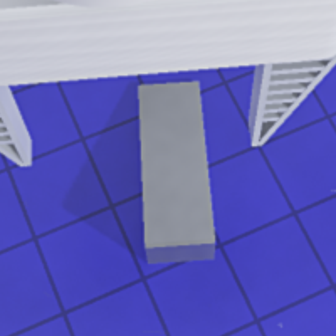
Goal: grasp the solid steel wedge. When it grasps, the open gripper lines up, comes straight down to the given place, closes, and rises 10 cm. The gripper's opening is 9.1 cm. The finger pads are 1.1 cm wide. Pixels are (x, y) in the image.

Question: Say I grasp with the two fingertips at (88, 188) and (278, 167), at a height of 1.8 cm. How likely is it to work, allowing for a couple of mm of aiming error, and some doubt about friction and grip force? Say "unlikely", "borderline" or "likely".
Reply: borderline
